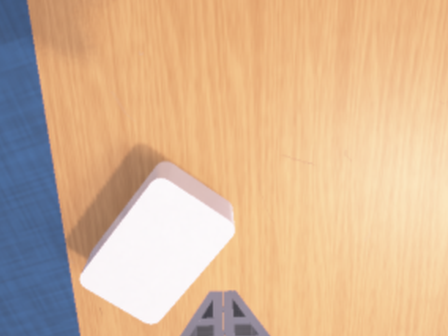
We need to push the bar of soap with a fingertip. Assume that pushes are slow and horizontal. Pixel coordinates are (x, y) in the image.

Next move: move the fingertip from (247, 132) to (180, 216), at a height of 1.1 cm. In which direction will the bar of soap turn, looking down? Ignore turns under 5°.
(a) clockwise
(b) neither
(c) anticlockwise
b
